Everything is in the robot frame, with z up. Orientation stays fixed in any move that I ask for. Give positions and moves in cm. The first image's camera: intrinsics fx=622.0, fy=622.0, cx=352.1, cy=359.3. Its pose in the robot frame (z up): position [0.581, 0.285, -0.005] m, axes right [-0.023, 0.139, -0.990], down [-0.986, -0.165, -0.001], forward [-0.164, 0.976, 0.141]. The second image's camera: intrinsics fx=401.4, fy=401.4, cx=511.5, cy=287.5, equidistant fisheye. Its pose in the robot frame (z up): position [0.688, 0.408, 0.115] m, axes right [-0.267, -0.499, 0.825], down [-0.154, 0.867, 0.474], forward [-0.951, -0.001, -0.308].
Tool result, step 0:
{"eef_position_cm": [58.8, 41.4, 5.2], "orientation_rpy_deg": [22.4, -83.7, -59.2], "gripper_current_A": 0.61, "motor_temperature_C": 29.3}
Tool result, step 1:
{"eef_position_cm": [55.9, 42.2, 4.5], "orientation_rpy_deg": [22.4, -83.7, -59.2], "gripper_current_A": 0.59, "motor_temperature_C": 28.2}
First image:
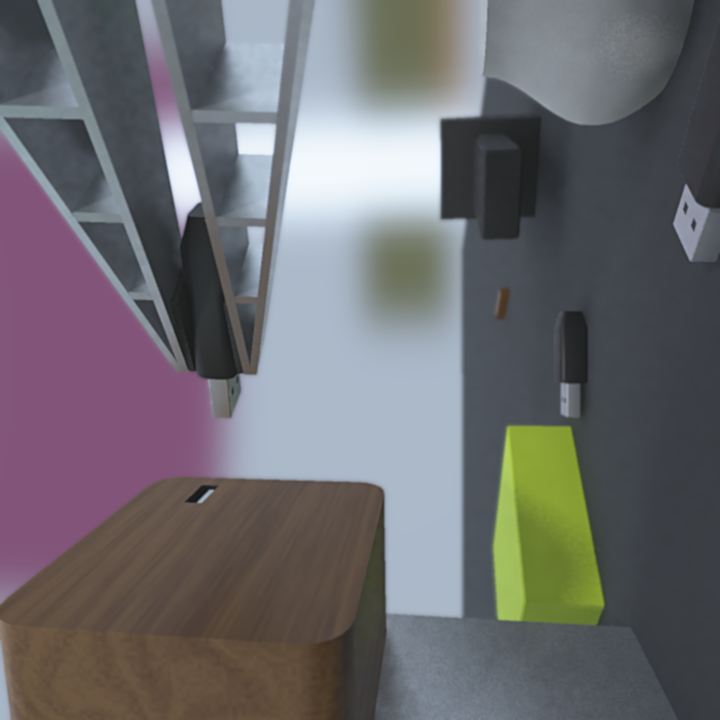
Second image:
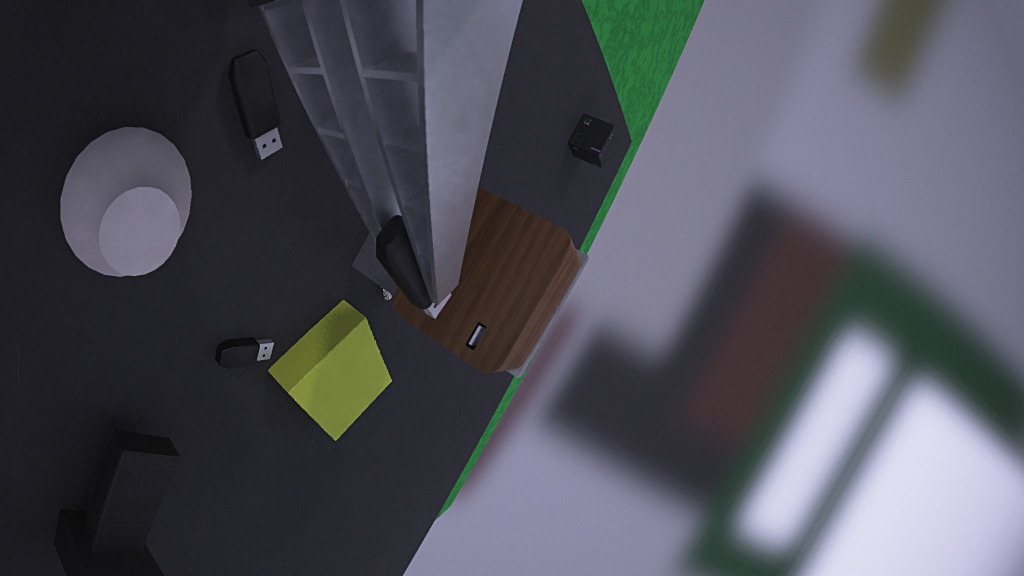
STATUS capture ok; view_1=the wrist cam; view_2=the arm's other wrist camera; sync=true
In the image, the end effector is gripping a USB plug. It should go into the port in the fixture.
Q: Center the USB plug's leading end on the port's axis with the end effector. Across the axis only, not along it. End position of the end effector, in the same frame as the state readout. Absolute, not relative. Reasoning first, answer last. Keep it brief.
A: Now at [55.9, 42.2, 4.5]
Move by [0.0, 0.7, 1.1]
x: 55.9 + 0.0 = 55.9
y: 42.2 + 0.7 = 42.9
z: 4.5 + 1.1 = 5.6
So: [55.9, 42.9, 5.6]
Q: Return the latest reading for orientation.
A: [22.4, -83.7, -59.2]
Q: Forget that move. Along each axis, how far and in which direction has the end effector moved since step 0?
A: [-2.9, 0.8, -0.7]
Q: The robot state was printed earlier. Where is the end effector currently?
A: [55.9, 42.2, 4.5]
